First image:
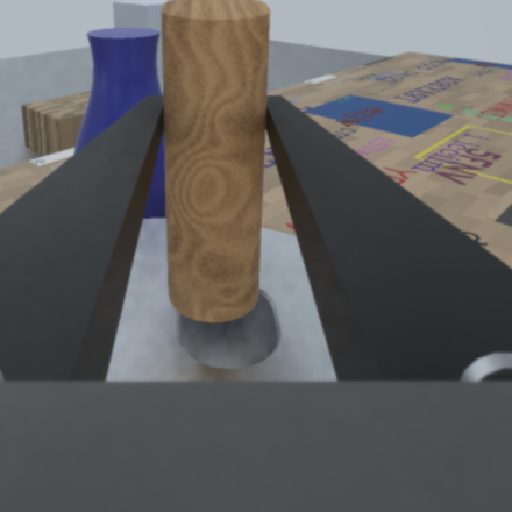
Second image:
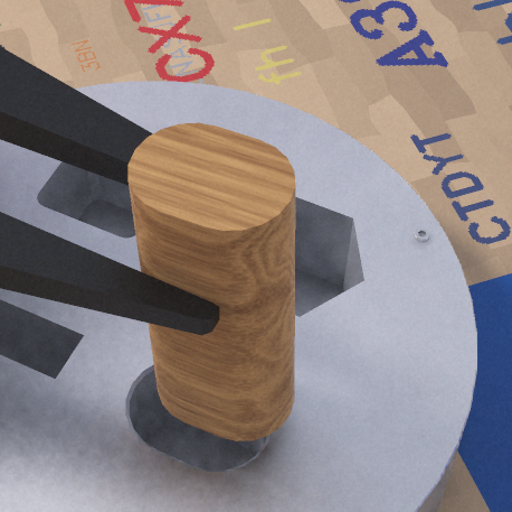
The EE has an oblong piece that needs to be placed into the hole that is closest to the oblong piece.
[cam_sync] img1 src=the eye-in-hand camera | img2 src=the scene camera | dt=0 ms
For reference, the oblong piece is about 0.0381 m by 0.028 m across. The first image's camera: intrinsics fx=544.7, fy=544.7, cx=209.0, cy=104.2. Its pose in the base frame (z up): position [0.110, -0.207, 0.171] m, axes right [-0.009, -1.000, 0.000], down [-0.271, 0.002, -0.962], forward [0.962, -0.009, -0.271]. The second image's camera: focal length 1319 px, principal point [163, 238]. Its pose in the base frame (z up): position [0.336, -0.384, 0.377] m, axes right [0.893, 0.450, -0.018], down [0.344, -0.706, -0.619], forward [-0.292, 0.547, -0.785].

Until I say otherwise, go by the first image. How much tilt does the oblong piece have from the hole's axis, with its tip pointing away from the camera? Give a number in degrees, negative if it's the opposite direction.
3.4
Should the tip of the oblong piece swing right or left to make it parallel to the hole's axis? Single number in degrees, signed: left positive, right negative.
-0.3
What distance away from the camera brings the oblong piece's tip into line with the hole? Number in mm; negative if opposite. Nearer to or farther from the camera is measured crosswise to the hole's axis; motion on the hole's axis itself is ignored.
-5.7
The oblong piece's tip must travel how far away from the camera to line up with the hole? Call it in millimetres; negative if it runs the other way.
-5.7
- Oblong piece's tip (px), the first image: [213, 280]
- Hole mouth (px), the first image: [227, 319]
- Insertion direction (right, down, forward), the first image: [0.00, 0.96, 0.27]
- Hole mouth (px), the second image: [198, 413]
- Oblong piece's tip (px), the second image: [225, 389]
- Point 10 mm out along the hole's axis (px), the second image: [199, 393]
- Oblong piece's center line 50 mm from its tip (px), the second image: [217, 276]
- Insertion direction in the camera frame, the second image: [0.02, 0.62, 0.78]
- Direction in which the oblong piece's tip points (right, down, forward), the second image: [0.07, 0.64, 0.77]
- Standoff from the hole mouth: 10.0 mm
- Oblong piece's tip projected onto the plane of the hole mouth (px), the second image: [224, 408]
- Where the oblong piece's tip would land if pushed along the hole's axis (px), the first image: [213, 307]
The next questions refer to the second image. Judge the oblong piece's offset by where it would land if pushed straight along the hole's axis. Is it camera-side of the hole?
No.
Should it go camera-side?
Yes.
